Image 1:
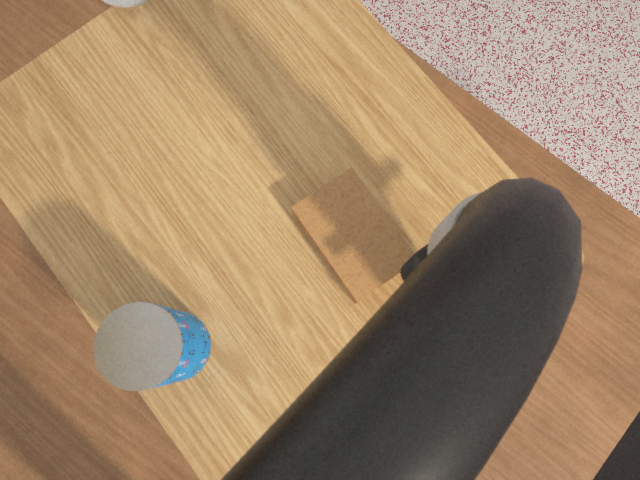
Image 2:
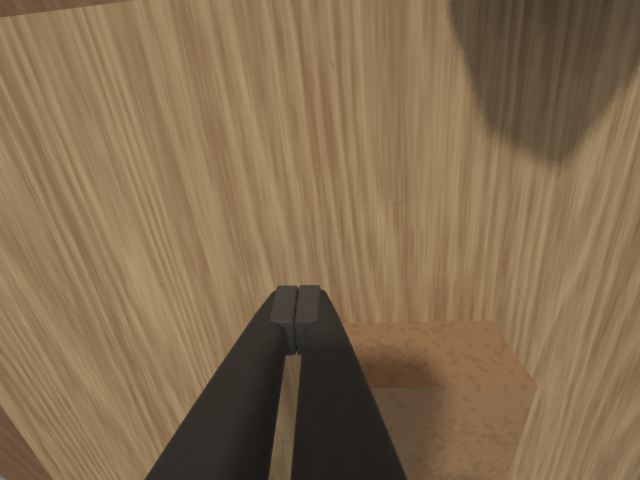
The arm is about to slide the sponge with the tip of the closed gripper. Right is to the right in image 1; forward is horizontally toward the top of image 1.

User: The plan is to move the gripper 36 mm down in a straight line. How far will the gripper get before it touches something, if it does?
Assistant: About 13 mm
